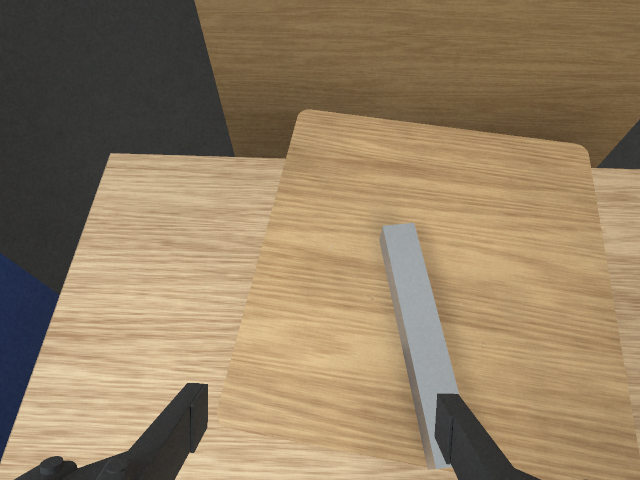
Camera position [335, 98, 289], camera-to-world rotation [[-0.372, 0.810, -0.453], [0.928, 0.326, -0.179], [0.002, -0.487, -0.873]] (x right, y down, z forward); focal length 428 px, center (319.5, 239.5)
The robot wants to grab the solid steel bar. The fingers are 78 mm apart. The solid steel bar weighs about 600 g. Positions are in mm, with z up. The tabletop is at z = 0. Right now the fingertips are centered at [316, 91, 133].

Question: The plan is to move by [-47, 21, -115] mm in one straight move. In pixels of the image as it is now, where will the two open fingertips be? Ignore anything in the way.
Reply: [317, 372] and [443, 377]

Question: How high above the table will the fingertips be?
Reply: 17 mm

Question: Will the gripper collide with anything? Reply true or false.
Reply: true

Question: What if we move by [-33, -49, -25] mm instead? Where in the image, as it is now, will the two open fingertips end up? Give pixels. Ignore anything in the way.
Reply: [160, 299] and [333, 305]

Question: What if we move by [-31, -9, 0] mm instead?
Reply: [226, 315] and [432, 323]

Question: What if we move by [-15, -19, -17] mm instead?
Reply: [193, 356] and [387, 364]

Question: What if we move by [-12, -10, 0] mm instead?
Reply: [199, 361] and [415, 370]

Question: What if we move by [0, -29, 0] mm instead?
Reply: [136, 373] and [355, 382]

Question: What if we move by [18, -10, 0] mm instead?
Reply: [154, 445] and [391, 456]

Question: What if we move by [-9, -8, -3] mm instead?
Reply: [202, 372] and [418, 380]
